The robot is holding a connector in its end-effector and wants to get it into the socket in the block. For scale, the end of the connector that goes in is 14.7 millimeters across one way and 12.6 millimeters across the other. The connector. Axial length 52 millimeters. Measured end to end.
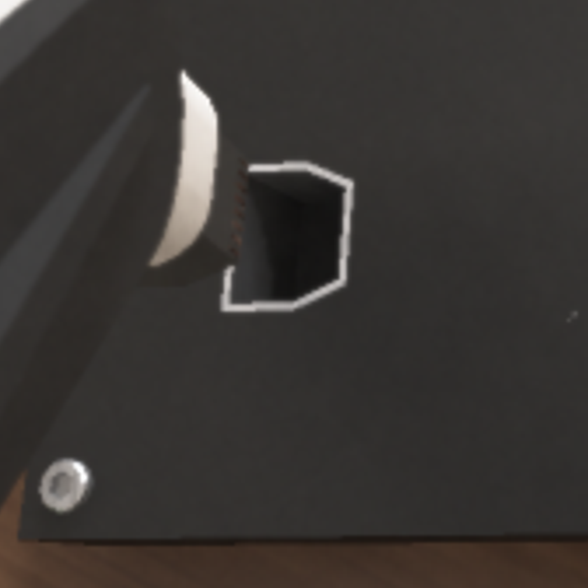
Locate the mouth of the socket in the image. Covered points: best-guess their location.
[288, 235]

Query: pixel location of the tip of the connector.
[181, 212]

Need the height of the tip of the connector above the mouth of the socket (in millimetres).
23.3

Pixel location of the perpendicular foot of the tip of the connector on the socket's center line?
[184, 187]

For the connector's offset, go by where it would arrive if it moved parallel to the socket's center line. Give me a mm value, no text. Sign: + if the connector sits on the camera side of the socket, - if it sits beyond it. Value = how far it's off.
1.0

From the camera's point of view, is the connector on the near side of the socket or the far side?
The near side.

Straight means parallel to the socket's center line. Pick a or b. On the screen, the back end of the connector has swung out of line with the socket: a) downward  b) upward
b

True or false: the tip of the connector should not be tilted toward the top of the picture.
False

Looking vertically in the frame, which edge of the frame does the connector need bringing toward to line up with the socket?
The top edge

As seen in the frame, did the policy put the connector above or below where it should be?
Below
